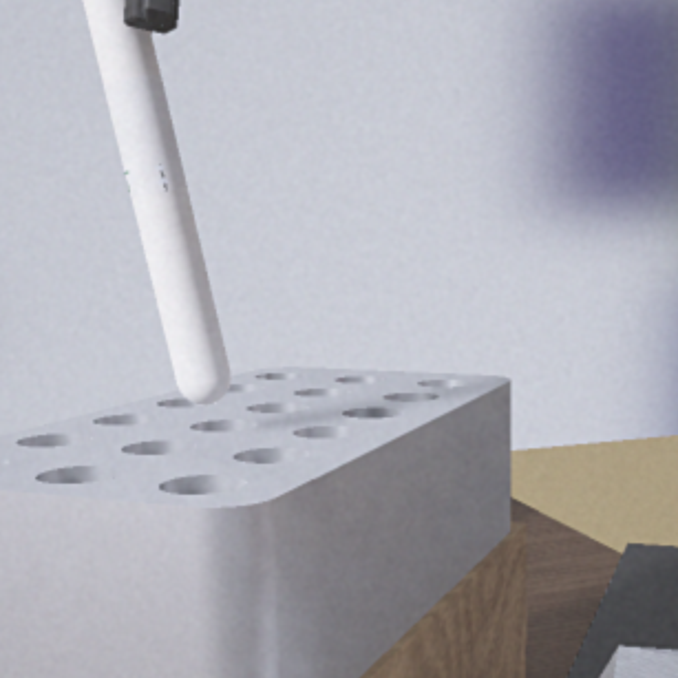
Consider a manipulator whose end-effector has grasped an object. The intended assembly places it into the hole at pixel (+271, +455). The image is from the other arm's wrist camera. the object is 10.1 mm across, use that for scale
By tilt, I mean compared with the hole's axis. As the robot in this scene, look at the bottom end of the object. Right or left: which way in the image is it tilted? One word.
right
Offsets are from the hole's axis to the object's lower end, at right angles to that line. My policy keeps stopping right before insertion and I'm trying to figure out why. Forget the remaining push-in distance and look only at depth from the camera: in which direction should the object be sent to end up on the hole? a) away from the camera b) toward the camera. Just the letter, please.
b
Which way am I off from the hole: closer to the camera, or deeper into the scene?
Deeper into the scene.
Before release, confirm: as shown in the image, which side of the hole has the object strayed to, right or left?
Left
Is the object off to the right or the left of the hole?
It's off to the left.
